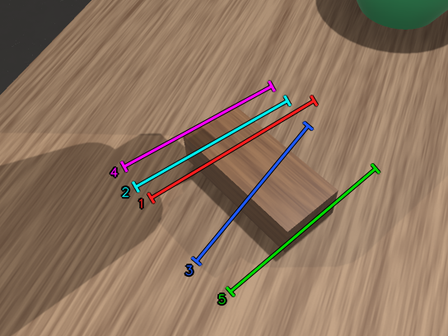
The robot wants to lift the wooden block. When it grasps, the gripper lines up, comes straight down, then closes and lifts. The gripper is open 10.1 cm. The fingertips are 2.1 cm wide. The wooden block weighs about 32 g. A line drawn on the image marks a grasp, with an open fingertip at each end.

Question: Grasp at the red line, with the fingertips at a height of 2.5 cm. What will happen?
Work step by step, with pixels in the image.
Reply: Open fingertips: [151, 198] and [314, 100]
Way in: clear.
Between the pads: nothing. They close 0.4 cm short of it.
Answer: The fingers miss it, and close on air.
